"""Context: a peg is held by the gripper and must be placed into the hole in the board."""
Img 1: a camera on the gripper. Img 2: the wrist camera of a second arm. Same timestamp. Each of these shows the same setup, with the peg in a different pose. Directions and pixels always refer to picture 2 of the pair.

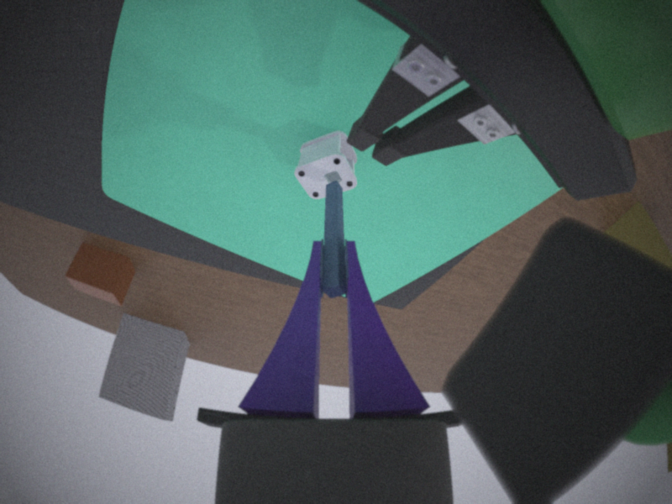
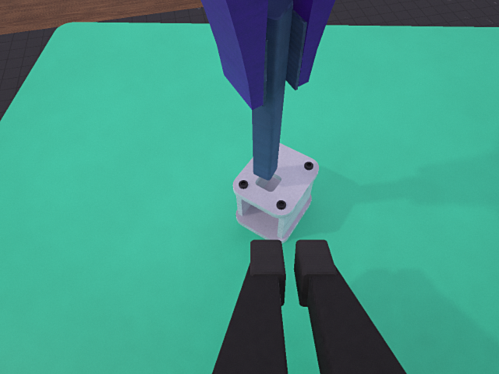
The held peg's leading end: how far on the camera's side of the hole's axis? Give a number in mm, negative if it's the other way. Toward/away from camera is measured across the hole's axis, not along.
-0.3

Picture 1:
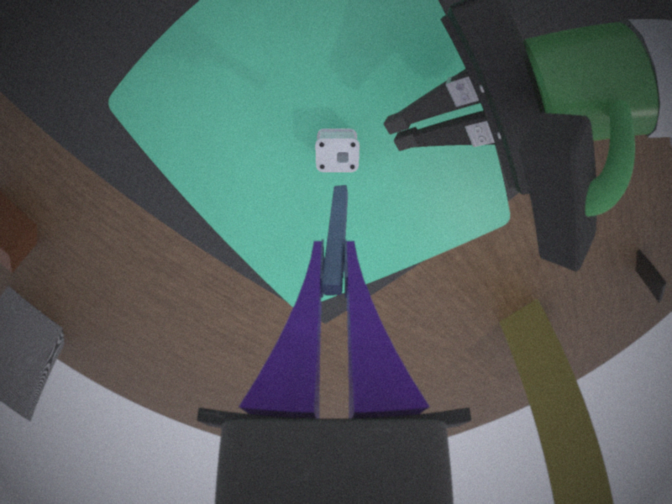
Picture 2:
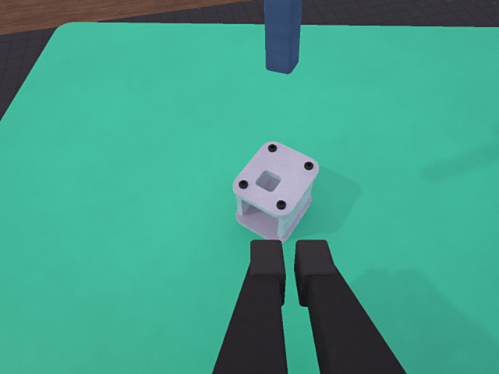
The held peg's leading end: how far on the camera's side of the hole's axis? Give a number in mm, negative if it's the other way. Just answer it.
-1.8

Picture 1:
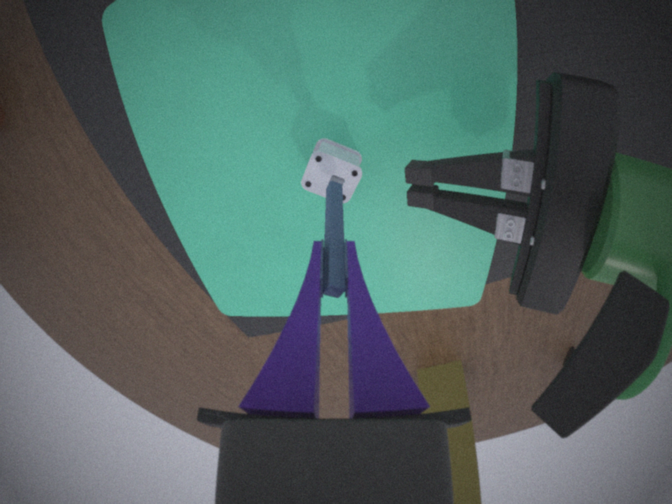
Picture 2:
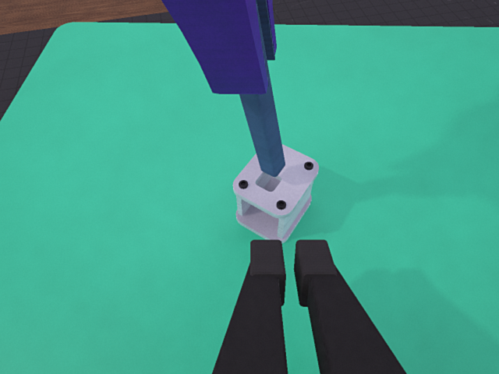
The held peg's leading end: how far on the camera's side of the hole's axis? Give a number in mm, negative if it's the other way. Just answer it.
-0.6

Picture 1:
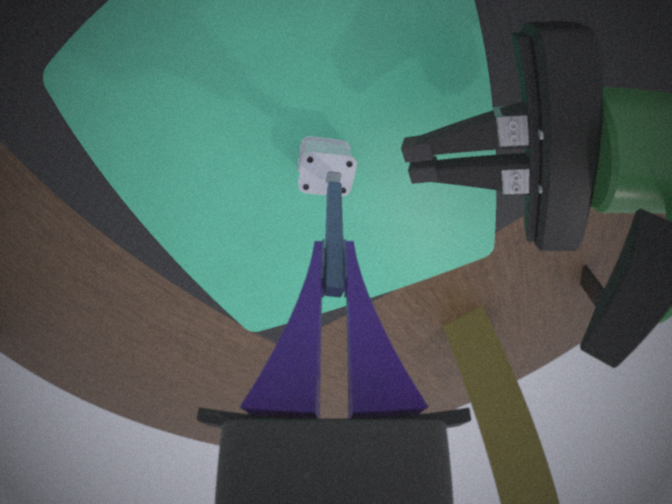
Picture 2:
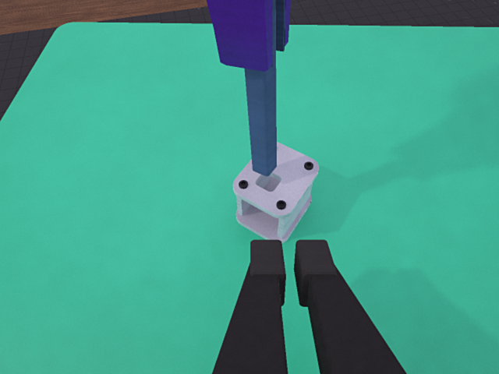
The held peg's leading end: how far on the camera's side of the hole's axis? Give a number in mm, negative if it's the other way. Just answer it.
-1.4

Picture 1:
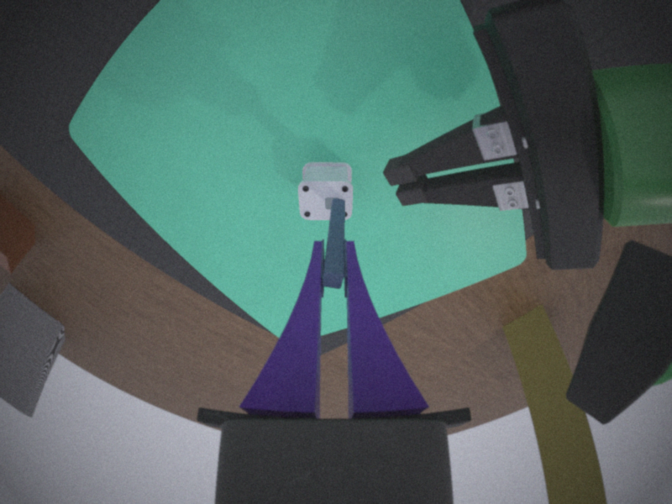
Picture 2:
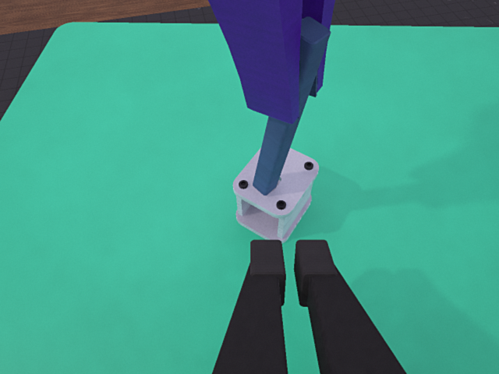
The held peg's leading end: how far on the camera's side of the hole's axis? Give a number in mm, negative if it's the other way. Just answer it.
3.6
